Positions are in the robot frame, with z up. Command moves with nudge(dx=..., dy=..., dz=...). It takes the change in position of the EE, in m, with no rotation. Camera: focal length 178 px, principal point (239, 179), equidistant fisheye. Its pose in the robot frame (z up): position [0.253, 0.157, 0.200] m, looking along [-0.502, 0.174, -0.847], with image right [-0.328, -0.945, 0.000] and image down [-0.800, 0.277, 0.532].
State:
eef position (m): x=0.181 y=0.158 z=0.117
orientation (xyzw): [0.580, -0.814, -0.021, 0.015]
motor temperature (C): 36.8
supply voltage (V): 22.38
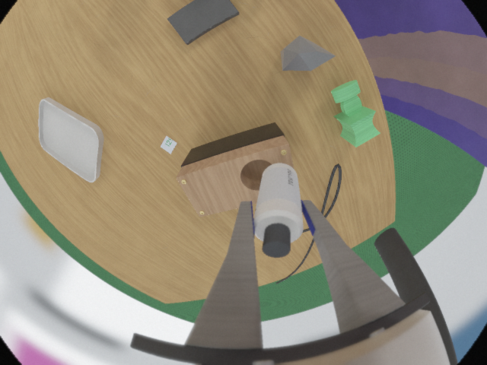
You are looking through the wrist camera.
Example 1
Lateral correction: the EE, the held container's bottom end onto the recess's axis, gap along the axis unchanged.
nudge(dx=0.004, dy=0.016, dz=0.000)
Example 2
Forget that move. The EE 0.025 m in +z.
nudge(dx=0.000, dy=0.000, dz=0.025)
